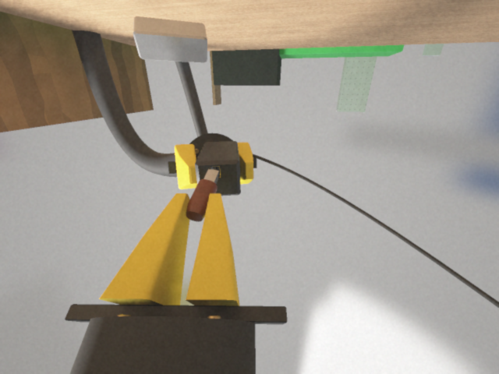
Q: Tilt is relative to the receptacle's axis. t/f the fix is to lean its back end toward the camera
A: true

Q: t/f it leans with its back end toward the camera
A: false

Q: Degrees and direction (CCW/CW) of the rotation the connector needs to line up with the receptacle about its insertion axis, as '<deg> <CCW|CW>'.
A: 11 CCW

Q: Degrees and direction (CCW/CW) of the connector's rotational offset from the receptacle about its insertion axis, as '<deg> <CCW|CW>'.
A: 11 CW

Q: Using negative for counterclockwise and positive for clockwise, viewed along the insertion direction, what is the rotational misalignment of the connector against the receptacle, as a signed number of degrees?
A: +11°

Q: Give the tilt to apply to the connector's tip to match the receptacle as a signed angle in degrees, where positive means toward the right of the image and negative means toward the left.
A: -9°

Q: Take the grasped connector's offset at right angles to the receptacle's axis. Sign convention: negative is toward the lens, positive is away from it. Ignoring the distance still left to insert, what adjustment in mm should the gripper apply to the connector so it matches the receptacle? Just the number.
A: 2

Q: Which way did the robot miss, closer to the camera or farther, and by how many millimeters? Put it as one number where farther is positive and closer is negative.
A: -2 mm

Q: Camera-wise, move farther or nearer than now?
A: Farther
